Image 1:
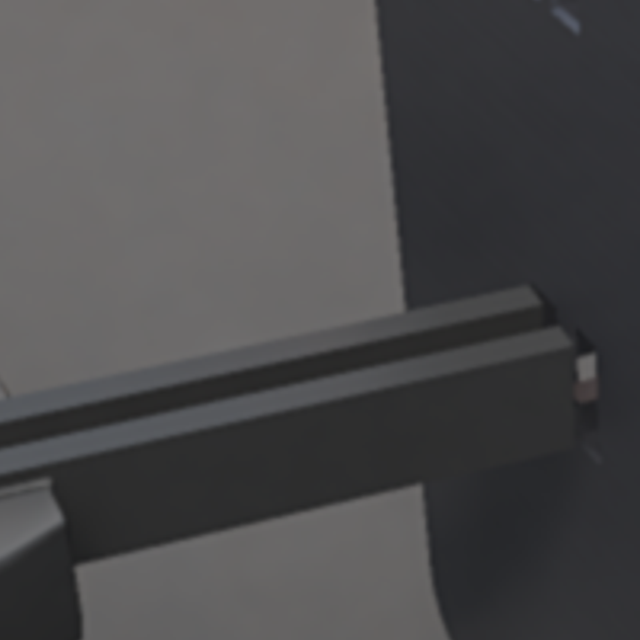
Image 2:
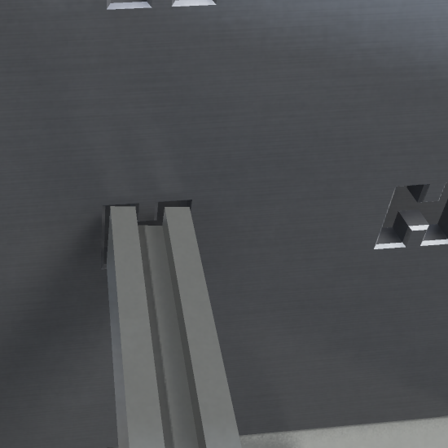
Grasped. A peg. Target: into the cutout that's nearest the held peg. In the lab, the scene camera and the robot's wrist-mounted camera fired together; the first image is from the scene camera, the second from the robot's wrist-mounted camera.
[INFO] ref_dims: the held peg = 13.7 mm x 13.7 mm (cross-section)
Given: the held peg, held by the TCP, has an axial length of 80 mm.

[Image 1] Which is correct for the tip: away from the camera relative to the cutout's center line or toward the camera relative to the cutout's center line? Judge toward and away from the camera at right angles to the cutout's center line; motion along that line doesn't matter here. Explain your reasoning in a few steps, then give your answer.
Image 1: tip at (551, 366), cutout at (565, 374)
Image 2: tip at (146, 236), cutout at (145, 235)
Let g be the gap along the axis, d the offset away from image 1's camera, and s the offset downward in image 1
s ≈ -1.3 mm
In image 1 it looks 1.3 mm out along the axis: 0.93 g + 0.35 d = 1.3
In image 2 it looks 0.3 mm across the axis (right is positive): -0.93 d + 0.37 s = 0.3
Solving: g = 1.7 mm, d = -0.8 mm
So: toward

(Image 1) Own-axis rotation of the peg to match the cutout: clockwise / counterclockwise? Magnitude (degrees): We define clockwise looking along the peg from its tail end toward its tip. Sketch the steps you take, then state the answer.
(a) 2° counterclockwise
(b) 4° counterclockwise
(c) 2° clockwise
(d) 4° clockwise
Across its tip, its midline runs from (550, 315) to (552, 416)
Matched to the cutout, that would run from (549, 314) to (553, 417)
So it's rolled about 2° clockwise
So: a

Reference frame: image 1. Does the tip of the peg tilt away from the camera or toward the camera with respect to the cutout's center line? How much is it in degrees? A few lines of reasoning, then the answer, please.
Tip at (551, 366)
50 mm back along its center line: (123, 463)
If it were straight, that would be at (135, 491)
The difference has a component of 4.9 px away from the camera
At about 1.92 px/mm, that's 4.9 / 1.92 = 2.6 mm
Its tail end leans asin(2.6 / 50) = 3° that way, so its tip points toward the camera
So: toward, 3°

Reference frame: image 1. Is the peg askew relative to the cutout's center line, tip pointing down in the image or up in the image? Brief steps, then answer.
Tip at (551, 366)
50 mm back along its center line: (123, 463)
If it were straight, that would be at (135, 491)
The difference has a component of 30.7 px up in the image
At about 9.33 px/mm, that's 30.7 / 9.33 = 3.3 mm
Its tail end leans asin(3.3 / 50) = 4° that way, so its tip points down in the image
So: down
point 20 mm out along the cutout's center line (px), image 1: (406, 422)
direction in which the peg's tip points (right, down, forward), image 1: [0.91, -0.25, 0.32]
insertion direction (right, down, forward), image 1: [0.88, -0.31, 0.36]
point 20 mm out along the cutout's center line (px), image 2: (165, 322)
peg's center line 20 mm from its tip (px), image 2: (158, 323)
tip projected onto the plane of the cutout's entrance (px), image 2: (145, 229)
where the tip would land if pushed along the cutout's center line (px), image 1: (565, 362)

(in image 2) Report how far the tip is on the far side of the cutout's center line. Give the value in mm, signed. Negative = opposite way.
-1.5

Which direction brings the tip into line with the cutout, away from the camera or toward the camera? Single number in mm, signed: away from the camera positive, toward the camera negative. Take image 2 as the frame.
1.5
